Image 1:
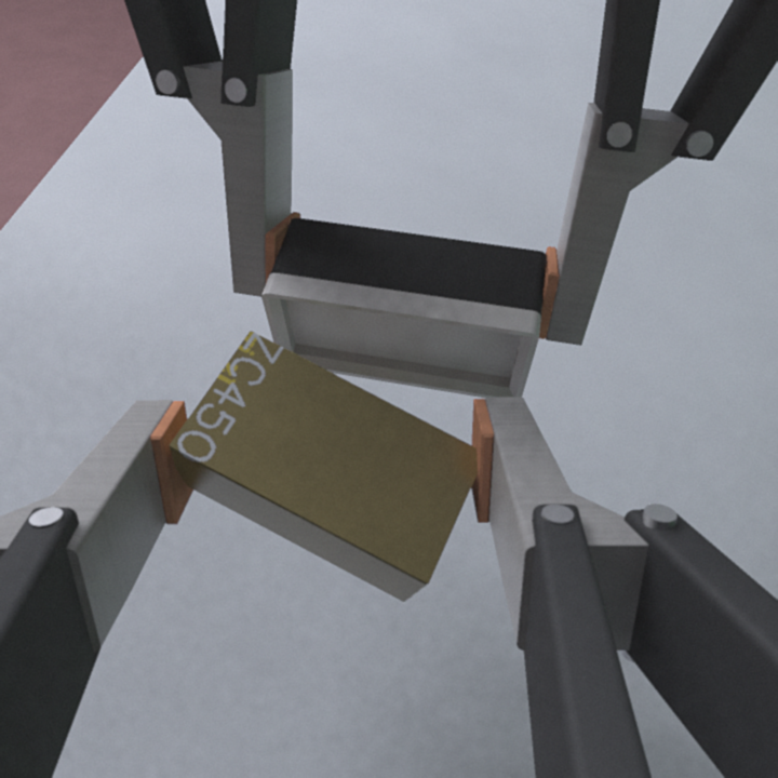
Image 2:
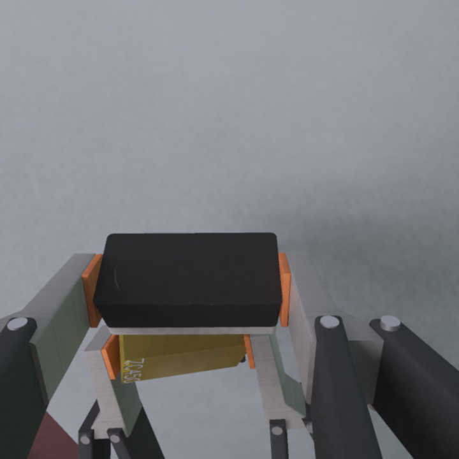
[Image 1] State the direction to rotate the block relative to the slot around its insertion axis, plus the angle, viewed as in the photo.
counterclockwise, 12.4°
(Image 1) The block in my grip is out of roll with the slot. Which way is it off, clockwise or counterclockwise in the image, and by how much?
Clockwise, by 12.4°.
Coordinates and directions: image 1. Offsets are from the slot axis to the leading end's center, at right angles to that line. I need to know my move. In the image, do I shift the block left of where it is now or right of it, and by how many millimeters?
Right of it, 4.8 mm
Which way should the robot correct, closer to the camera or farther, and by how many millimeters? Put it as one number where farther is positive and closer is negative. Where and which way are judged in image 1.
+2.8 mm
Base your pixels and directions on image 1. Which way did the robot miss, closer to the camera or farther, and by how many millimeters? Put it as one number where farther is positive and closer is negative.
-2.8 mm
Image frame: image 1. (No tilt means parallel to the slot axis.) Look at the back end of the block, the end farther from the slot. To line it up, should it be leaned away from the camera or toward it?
Toward it
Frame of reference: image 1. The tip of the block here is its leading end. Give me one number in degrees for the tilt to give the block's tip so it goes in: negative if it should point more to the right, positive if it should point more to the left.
+13.6°
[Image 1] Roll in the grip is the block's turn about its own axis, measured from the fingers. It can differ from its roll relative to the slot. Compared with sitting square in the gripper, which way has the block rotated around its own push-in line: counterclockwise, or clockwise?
It has rotated clockwise, by 12.2 degrees.
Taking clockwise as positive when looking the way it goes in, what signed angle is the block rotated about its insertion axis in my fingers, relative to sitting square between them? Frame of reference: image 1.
12.2°
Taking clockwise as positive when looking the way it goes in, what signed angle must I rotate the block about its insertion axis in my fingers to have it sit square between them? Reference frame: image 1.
-12.2°
